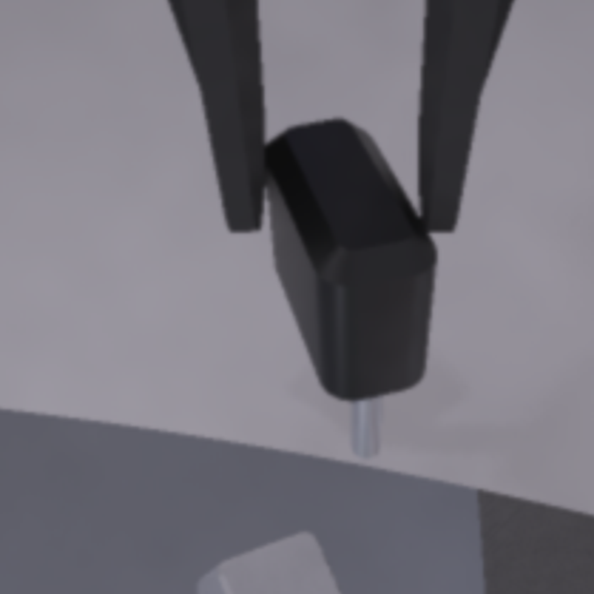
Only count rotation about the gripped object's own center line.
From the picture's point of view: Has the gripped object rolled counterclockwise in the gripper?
Yes
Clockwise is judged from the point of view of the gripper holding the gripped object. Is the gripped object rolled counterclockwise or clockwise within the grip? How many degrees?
Counterclockwise, 17°
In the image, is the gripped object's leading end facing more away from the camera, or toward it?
Away
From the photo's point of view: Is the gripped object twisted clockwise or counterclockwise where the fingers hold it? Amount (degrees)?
Counterclockwise, 17°
